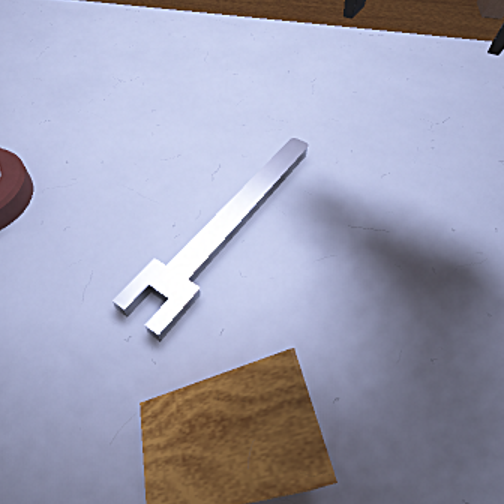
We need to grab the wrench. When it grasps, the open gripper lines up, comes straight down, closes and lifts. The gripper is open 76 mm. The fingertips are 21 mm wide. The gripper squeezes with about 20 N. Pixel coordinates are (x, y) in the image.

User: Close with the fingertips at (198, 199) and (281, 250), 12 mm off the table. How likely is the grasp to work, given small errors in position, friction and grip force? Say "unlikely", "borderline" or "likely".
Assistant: borderline
